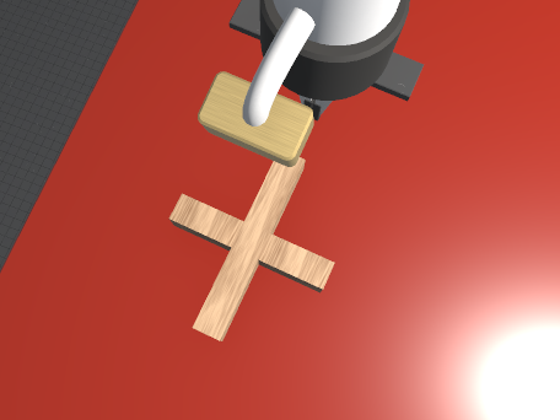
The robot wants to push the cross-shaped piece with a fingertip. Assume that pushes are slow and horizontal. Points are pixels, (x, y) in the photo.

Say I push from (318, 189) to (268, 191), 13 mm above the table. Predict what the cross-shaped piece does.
It slides, and turns counterclockwise by about 15° (seen from above).

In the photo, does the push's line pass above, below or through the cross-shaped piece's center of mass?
Above it

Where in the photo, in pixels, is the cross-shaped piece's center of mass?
(251, 243)

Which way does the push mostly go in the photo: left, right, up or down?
left
